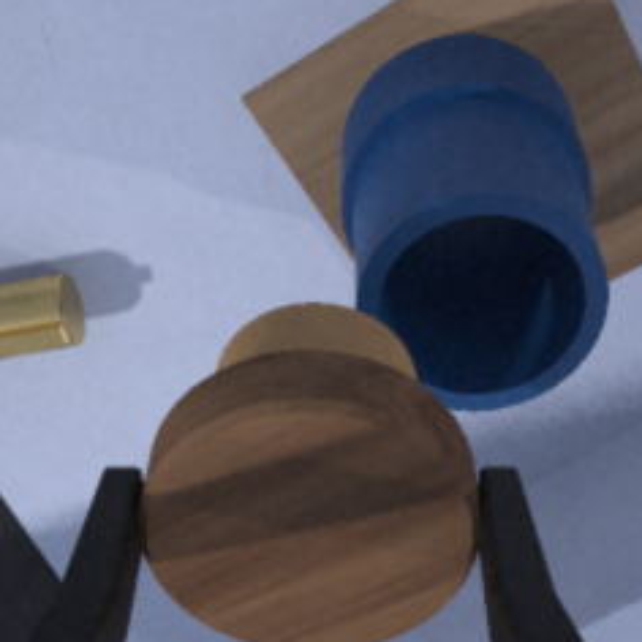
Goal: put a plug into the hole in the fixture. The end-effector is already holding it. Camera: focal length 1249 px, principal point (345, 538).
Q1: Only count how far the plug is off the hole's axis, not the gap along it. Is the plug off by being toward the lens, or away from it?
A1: Away from the lens, 0.9 mm.
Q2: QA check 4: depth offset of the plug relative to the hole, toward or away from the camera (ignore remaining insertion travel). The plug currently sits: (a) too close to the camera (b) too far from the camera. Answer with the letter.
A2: b
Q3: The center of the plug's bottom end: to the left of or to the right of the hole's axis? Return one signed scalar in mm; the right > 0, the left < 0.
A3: -22.7
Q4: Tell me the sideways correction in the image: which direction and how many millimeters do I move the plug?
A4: Right, 22.7 mm
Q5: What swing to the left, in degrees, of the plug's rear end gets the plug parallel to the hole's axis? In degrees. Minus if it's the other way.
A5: 0
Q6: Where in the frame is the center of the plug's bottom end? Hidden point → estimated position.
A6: (315, 389)
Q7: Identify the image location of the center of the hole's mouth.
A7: (481, 309)
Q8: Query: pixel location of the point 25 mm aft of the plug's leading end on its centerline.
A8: (310, 516)
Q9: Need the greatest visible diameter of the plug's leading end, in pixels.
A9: 201 px
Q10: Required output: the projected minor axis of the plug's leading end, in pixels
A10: 164 px
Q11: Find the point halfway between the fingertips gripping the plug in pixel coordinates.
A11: (311, 496)
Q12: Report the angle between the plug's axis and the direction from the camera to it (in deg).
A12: 36°
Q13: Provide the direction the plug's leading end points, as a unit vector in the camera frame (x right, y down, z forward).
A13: [0.01, -0.67, 0.74]
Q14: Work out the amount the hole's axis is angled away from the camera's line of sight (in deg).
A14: 32°
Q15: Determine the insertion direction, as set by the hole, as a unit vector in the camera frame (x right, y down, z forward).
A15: [0.00, -0.67, 0.74]
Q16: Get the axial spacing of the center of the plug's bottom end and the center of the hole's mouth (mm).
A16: 15.0 mm
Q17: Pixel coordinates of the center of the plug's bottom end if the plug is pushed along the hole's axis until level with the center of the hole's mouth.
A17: (317, 326)
